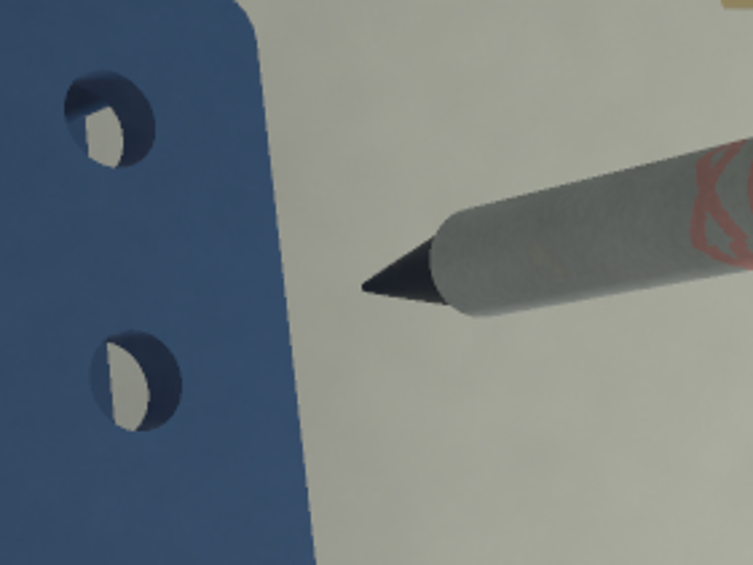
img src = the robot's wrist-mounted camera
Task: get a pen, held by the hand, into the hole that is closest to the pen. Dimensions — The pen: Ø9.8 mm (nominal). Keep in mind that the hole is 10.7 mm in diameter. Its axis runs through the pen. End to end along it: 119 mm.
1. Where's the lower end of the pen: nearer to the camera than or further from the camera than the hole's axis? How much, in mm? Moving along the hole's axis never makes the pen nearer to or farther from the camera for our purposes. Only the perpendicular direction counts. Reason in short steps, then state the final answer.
Leading end at (365, 287), hole at (136, 380)
Gap along the axis ≈ 33.7 mm
Pushed straight in, it lands at (145, 359)
Its miss has a component of 14.8 px further from the camera
Scale that way ≈ 8.42 px/mm
Offset = 14.8 / 8.42 = 1.8 mm
=> Further, 1.8 mm

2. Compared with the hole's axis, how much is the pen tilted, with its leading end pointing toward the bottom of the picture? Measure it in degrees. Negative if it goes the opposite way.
-3

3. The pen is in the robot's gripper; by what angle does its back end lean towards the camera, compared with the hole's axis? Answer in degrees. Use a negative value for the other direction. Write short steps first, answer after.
If it were straight, the pen would be seen about 43° from end-on
It's seen about 29° from end-on
Its back end leans 43 - 29 = 14° nearer to the camera, so its leading end points further from the camera
=> 14
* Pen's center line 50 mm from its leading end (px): (684, 218)
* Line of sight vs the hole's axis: 37°
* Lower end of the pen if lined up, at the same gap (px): (358, 309)
